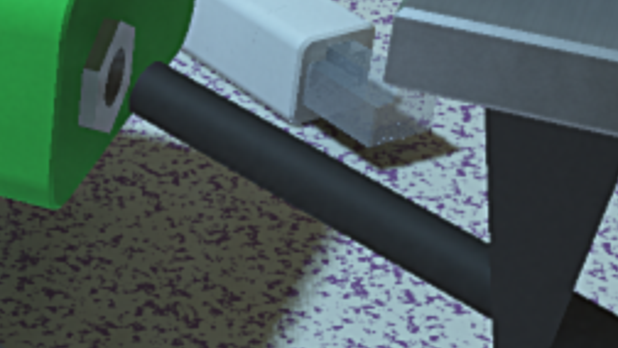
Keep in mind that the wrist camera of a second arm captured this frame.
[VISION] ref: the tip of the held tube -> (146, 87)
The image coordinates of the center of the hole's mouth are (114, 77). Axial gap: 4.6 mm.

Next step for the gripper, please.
Swing the held tube's back end 15° toward the top of the picture and 10° away from the viewer, pivoting on its leading end. Shift the held tube 3.6 mm away from the viewer. Then guide it straight in.
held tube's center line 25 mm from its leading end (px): (341, 197)
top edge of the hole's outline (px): (121, 48)
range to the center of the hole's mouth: 23.1 cm
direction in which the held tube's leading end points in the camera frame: [-0.73, -0.46, 0.51]
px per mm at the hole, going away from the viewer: 2.2
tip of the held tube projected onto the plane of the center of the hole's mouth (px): (106, 78)
